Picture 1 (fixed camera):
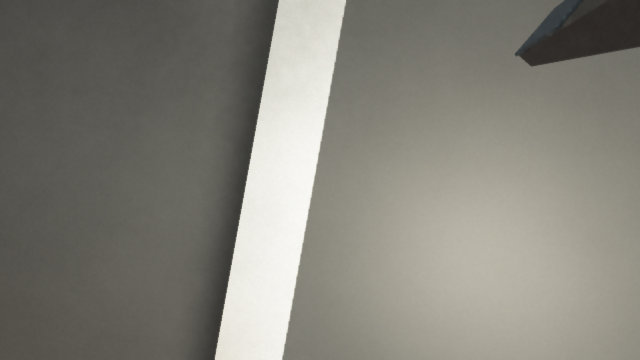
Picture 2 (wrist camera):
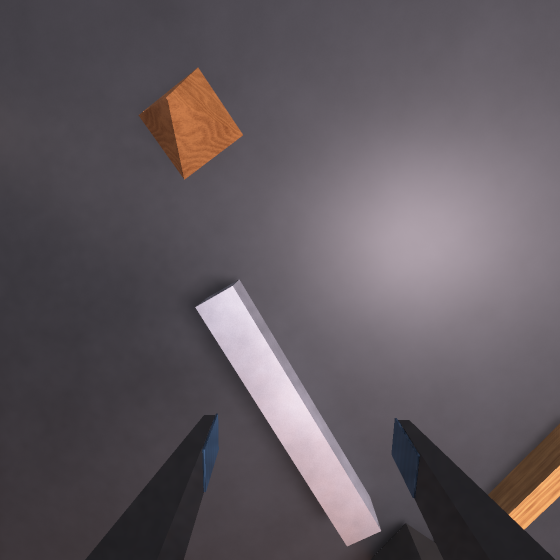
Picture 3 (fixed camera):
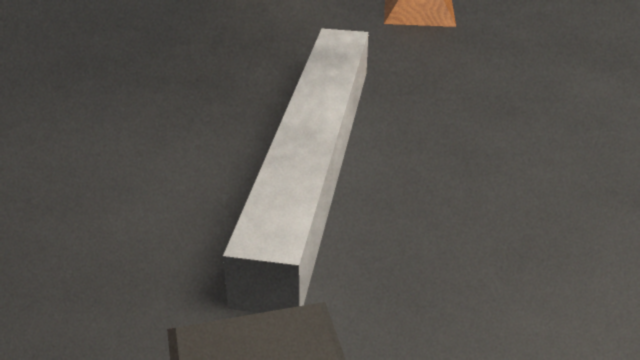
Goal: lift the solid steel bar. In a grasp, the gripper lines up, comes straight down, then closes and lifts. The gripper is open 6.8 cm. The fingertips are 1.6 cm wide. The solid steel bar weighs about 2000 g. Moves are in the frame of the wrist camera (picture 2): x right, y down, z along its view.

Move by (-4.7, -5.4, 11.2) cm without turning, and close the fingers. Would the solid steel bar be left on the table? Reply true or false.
true
